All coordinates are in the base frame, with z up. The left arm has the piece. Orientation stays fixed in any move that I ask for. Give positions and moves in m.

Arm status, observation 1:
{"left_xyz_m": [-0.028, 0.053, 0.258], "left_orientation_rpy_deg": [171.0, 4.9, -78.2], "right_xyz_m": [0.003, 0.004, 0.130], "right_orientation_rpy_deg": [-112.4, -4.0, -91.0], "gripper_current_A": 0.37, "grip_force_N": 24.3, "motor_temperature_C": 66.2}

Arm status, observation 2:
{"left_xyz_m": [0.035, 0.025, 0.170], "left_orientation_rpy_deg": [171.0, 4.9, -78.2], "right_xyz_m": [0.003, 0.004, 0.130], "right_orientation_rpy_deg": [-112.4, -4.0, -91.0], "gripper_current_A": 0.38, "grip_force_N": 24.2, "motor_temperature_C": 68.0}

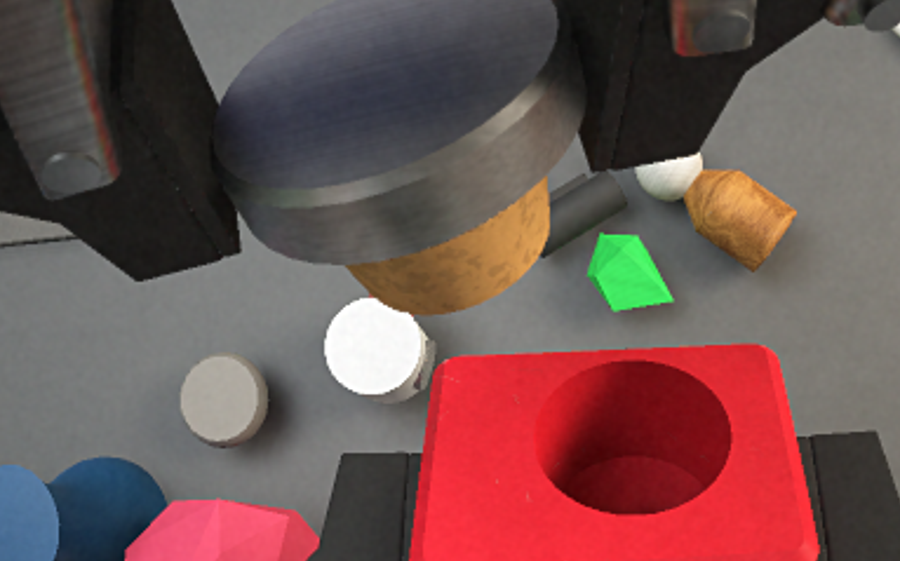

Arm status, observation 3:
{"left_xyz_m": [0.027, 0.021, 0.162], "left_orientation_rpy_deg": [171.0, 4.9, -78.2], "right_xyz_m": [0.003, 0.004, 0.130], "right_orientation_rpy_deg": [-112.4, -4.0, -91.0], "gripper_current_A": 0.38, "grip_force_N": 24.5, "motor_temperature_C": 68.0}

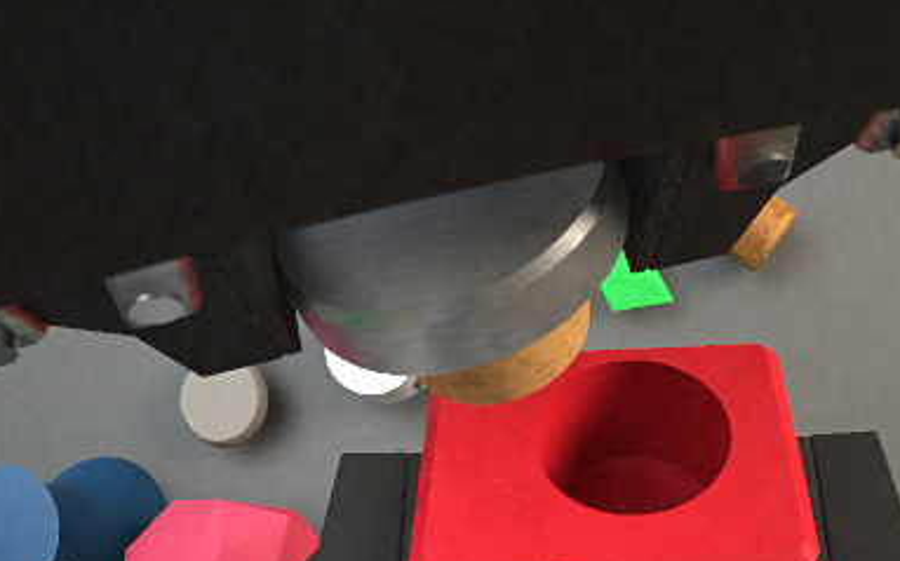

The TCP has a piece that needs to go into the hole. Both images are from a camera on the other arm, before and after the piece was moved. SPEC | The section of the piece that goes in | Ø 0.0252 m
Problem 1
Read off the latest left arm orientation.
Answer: [171.0, 4.9, -78.2]

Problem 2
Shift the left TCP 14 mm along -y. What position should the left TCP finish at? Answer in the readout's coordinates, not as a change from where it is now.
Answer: [0.027, 0.007, 0.162]

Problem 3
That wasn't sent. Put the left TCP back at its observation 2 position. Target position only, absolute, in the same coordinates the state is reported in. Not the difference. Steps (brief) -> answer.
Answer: Now at [0.027, 0.021, 0.162]
Move by [0.008, 0.004, 0.008]
x: 0.027 + 0.008 = 0.035
y: 0.021 + 0.004 = 0.025
z: 0.162 + 0.008 = 0.170
Answer: [0.035, 0.025, 0.170]
